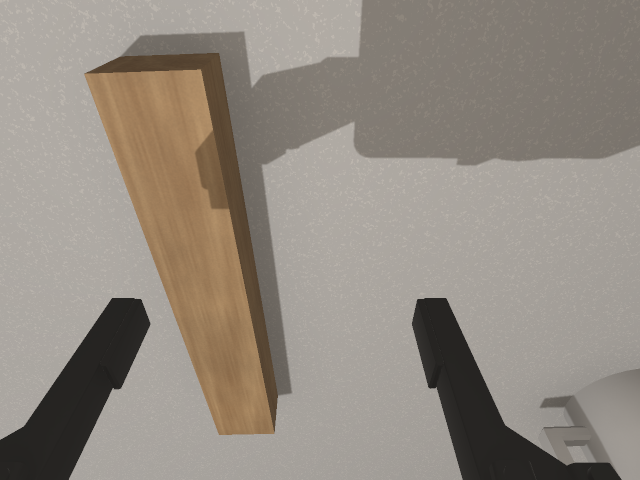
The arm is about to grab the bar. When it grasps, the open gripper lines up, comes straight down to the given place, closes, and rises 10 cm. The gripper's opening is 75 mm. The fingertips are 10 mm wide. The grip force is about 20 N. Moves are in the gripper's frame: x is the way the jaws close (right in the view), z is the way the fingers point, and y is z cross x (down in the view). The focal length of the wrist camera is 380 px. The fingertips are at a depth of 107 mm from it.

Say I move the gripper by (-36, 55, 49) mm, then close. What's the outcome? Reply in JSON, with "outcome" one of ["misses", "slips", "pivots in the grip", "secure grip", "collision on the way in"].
{"outcome": "secure grip"}

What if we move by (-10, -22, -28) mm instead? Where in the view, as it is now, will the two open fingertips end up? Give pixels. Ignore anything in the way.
(4, 341) and (407, 340)

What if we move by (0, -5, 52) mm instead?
(192, 201) and (388, 202)

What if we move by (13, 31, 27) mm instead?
(226, 315) and (419, 315)

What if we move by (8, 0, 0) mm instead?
(177, 311) and (443, 310)
